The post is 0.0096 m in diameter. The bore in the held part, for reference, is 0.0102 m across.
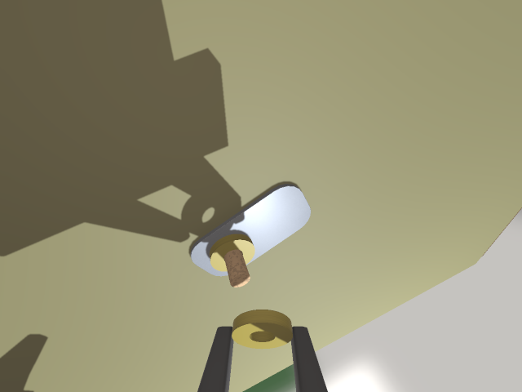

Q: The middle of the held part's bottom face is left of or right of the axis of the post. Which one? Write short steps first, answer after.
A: Leading end at (262, 323), post at (240, 280)
Gap along the axis ≈ 18.9 mm
Pushed straight on, it lands at (249, 282)
Its miss has a component of 7.8 px right
Scale that way ≈ 2.15 px/mm
Offset = 7.8 / 2.15 = 3.6 mm
Final answer: right
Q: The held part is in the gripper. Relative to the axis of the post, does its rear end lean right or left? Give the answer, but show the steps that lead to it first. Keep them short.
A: Leading end at (262, 323)
10 mm back along its center line: (262, 354)
If it were straight, that would be at (271, 352)
The difference has a component of 9.3 px left
At about 2.8 px/mm, that's 9.3 / 2.8 = 3.3 mm
Its rear end leans asin(3.3 / 10) = 19° that way, so its leading end points right
Final answer: left
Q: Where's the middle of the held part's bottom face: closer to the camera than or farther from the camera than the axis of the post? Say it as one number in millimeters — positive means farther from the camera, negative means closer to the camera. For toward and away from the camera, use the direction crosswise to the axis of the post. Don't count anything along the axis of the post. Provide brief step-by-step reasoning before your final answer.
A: Leading end at (262, 323), post at (240, 280)
Gap along the axis ≈ 18.9 mm
Pushed straight on, it lands at (249, 282)
Its miss has a component of 4.8 px farther from the camera
Scale that way ≈ 1.16 px/mm
Offset = 4.8 / 1.16 = 4.1 mm
Final answer: 4.1
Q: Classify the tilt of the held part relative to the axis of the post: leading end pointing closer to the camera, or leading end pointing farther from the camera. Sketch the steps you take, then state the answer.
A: If it were straight, the held part would be seen about 69° from end-on
It's seen about 67° from end-on
Its rear end leans 69 - 67 = 2° closer to the camera, so its leading end points farther from the camera
Final answer: farther
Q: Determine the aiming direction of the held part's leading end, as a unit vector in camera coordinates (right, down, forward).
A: [0.00, -0.55, 0.84]
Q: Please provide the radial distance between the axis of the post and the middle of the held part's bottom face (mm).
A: 5.5 mm
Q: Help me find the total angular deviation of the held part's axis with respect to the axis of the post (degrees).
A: 20°
